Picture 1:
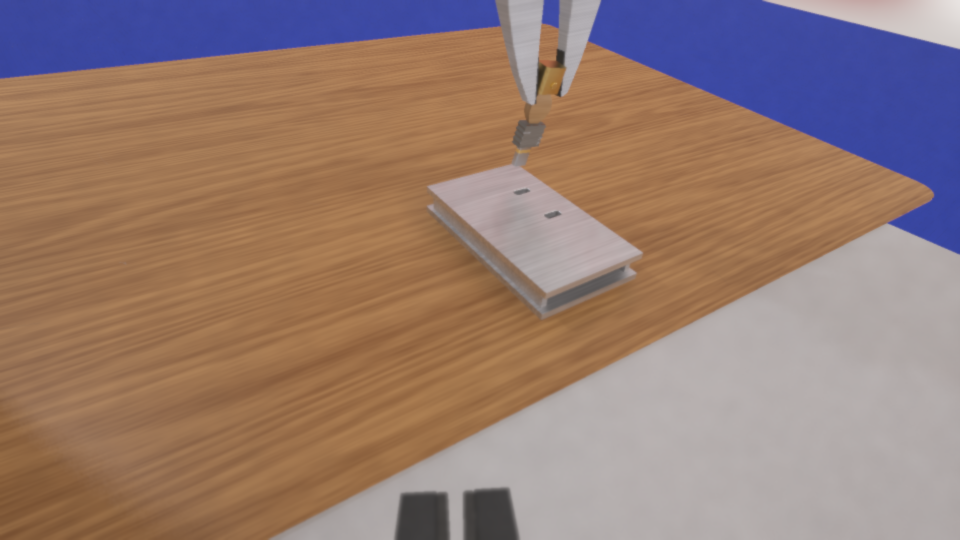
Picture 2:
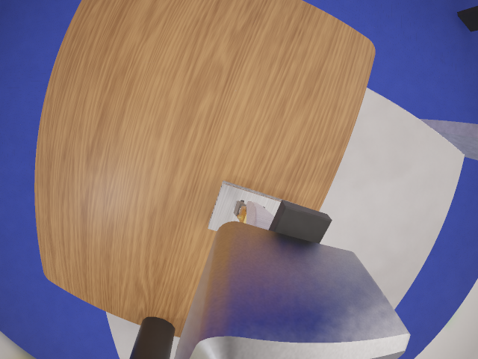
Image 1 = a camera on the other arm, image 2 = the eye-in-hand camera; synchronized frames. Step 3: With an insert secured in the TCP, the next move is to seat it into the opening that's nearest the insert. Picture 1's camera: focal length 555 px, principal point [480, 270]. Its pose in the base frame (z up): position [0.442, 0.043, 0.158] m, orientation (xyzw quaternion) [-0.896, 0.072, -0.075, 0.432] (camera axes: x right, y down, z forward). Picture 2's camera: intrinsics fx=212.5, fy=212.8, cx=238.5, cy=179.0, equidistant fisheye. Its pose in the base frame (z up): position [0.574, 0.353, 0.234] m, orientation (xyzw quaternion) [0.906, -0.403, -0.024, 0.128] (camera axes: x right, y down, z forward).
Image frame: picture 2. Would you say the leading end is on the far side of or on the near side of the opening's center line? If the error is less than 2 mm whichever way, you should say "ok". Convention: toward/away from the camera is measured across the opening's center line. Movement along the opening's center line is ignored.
Near side
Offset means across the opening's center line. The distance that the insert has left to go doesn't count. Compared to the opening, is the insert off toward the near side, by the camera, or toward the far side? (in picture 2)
Toward the near side, 5.2 mm.
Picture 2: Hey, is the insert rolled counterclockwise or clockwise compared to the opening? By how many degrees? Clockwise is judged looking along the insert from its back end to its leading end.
Counterclockwise, 1°
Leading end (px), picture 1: [518, 164]
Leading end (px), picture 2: [235, 204]
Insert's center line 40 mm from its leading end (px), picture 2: [245, 216]
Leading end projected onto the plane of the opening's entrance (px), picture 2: [235, 200]
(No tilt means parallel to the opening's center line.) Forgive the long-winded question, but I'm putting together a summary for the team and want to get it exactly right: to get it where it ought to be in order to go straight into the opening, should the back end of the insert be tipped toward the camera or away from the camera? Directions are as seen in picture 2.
Away
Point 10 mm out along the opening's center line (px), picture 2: [242, 207]
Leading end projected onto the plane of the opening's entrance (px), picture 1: [515, 184]
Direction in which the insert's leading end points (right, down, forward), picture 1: [-0.26, 0.75, 0.61]
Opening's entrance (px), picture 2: [241, 204]
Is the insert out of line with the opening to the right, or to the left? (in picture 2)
left
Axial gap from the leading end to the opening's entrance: 11.5 mm
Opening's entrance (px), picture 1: [521, 191]
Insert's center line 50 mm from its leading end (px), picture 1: [550, 70]
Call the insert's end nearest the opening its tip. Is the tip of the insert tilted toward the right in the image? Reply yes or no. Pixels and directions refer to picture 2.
no
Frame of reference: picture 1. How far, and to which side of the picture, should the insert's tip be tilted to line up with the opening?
11° to the right
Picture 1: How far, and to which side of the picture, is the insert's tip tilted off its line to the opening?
11° to the left
